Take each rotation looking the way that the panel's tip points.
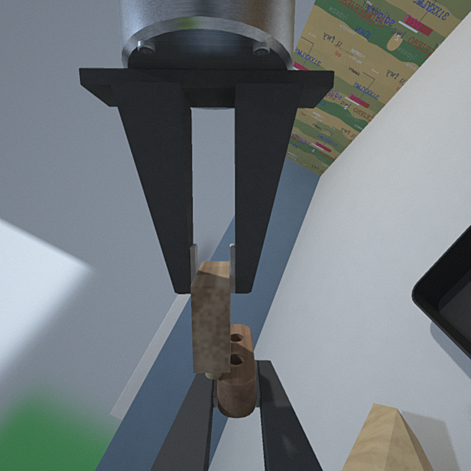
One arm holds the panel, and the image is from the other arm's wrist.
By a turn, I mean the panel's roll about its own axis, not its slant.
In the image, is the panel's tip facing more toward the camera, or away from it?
Away
